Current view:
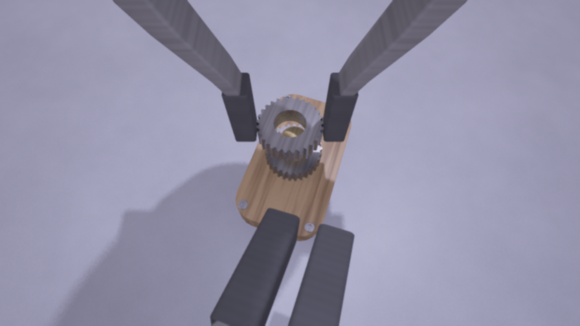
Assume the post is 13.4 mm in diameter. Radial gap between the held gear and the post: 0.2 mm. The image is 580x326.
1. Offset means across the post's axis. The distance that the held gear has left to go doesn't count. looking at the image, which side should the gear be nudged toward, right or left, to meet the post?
right

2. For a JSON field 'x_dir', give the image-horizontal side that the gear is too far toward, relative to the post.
left

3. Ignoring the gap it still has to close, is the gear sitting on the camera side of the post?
Yes
